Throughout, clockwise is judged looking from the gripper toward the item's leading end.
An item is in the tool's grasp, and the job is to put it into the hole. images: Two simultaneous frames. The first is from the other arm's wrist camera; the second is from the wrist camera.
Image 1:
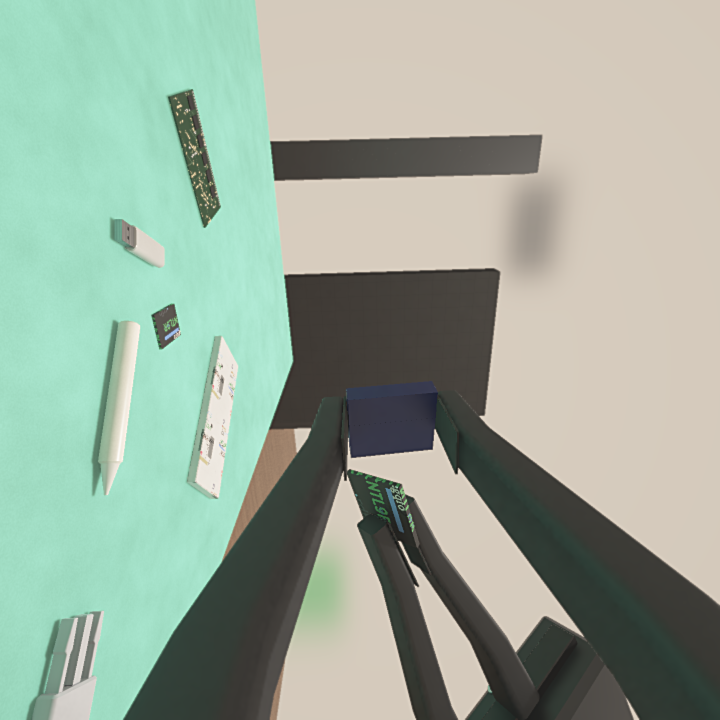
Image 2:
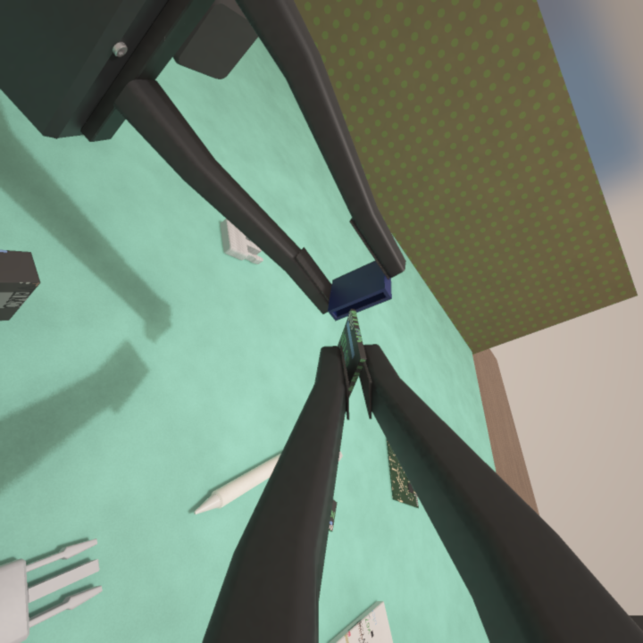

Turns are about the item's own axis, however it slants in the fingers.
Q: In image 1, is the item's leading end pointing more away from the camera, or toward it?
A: Toward
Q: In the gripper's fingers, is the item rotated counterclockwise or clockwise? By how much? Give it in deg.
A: 18 degrees clockwise
